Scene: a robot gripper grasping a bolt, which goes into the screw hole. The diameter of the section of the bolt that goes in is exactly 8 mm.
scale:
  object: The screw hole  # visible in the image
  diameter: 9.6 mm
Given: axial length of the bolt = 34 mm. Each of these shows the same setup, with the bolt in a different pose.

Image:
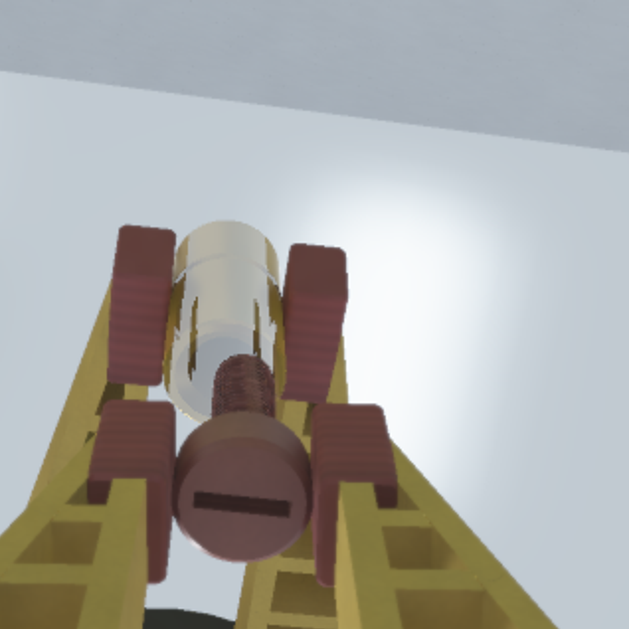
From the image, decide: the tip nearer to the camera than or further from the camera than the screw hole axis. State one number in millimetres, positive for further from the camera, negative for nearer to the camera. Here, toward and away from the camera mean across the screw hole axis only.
0.0
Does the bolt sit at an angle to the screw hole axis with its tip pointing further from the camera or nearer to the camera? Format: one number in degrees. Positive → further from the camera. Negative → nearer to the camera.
+5.6
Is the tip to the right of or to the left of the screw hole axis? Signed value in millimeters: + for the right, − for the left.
+2.5
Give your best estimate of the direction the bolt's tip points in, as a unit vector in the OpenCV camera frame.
[0.00, -0.40, 0.92]

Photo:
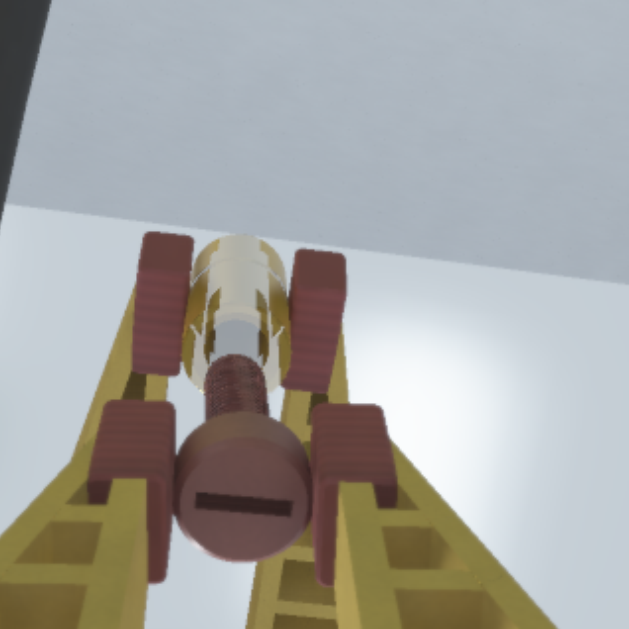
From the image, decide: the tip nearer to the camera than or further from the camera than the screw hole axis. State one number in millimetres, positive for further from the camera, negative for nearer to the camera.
-5.5
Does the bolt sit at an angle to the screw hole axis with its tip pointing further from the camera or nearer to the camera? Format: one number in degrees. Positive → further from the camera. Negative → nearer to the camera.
0.0
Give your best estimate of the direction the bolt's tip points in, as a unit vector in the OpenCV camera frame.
[-0.04, -0.40, 0.92]

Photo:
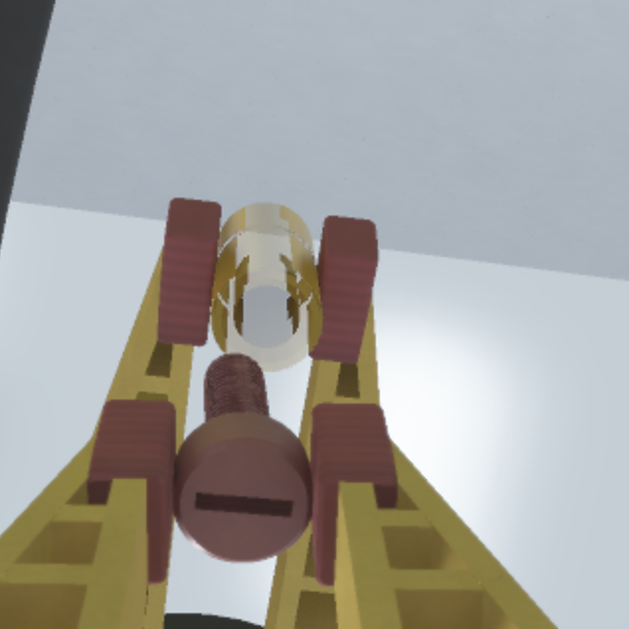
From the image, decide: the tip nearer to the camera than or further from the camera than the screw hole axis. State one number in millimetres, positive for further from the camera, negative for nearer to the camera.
+0.2
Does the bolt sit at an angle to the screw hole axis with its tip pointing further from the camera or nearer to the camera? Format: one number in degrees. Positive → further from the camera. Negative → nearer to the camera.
-0.3
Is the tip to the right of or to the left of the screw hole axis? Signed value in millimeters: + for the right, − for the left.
-4.4
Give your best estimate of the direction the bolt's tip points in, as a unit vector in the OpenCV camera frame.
[-0.04, -0.40, 0.91]

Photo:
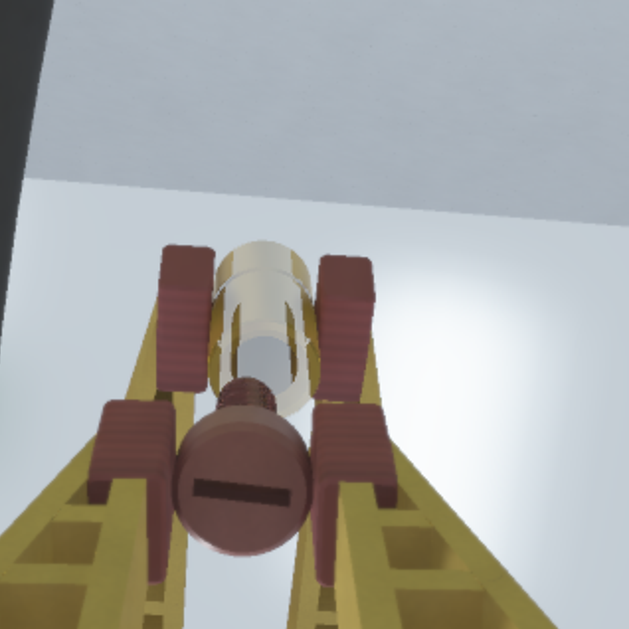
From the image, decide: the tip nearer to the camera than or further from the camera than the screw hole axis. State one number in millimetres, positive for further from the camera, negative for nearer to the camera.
-2.7
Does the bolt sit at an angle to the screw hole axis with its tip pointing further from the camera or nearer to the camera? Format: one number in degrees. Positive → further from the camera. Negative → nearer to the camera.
+9.5
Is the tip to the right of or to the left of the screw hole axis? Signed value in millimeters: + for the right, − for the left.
-2.4
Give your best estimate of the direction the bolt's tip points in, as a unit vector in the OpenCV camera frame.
[0.01, -0.27, 0.96]
